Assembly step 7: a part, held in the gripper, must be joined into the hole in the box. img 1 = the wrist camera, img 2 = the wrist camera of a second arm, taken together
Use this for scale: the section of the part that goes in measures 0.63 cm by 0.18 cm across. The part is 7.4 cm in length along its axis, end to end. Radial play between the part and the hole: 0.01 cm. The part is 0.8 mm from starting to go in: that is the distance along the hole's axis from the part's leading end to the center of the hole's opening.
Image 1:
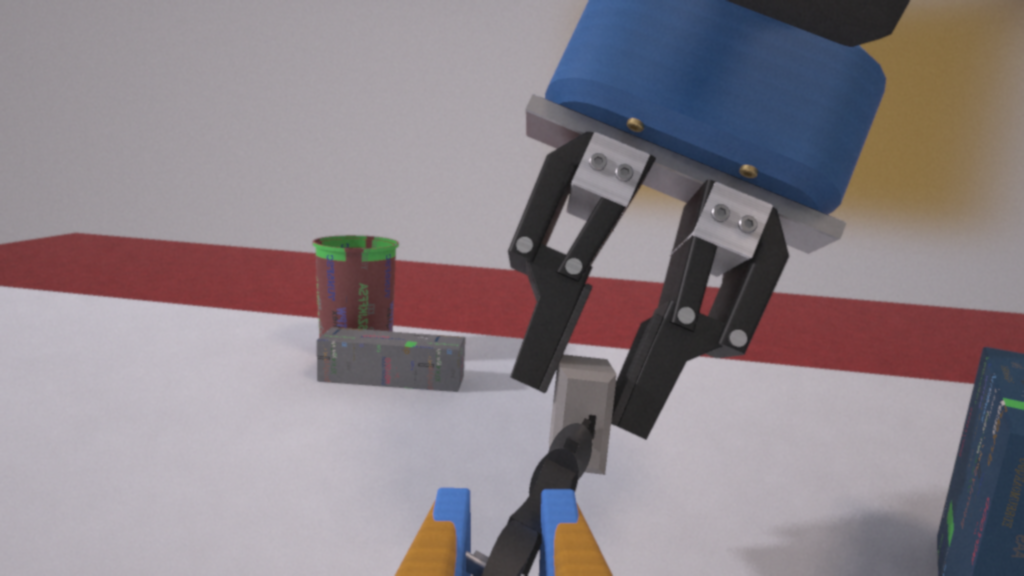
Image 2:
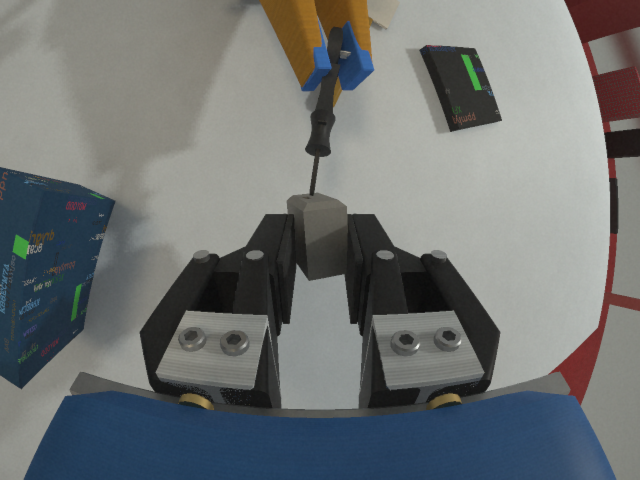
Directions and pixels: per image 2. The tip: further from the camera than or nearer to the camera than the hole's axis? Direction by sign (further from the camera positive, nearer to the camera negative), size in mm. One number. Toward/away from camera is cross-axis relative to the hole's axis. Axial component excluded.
0.4

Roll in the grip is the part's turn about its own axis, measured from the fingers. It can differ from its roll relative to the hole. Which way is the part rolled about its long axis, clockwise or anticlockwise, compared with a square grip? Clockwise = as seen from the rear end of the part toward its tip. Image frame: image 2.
clockwise
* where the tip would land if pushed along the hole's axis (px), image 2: (311, 197)

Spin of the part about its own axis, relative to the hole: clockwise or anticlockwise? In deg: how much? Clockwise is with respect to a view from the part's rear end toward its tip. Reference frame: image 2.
clockwise, 16 deg

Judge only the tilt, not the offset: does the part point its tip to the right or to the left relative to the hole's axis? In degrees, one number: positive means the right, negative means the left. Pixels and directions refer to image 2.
-12
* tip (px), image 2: (311, 194)
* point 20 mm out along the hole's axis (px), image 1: (598, 451)
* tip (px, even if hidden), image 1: (584, 427)

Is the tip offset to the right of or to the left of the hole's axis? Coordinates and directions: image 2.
right

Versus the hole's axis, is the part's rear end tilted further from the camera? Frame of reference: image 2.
yes

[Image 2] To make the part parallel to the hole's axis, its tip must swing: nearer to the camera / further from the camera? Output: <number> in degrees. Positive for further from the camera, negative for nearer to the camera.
14
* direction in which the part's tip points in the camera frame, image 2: [-0.14, 0.99, 0.03]
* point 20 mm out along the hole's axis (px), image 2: (303, 143)
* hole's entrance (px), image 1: (591, 427)
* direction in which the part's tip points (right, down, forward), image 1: [0.33, -0.20, 0.92]
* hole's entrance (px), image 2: (306, 197)
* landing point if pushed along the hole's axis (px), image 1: (584, 426)
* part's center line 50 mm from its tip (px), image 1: (524, 535)
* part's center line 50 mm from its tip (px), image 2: (329, 76)
